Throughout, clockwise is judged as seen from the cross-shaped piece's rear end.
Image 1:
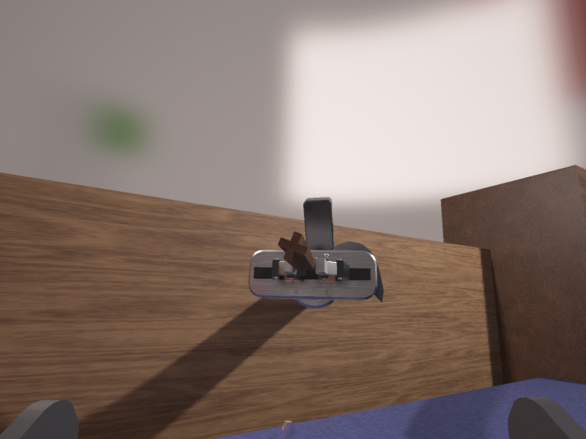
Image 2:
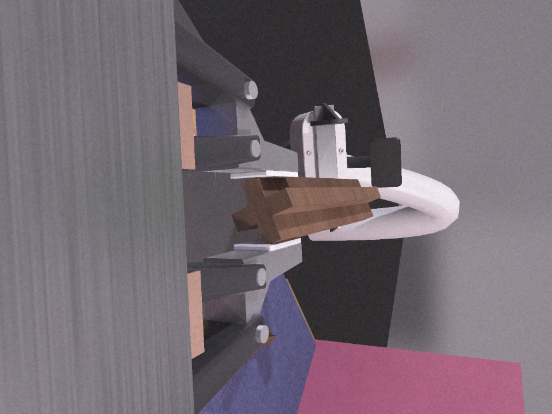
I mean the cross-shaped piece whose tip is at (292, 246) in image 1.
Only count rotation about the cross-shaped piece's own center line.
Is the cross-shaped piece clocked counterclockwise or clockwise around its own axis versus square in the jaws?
Counterclockwise
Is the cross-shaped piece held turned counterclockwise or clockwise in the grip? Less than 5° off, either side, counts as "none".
Counterclockwise
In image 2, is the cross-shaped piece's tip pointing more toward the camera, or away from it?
Away
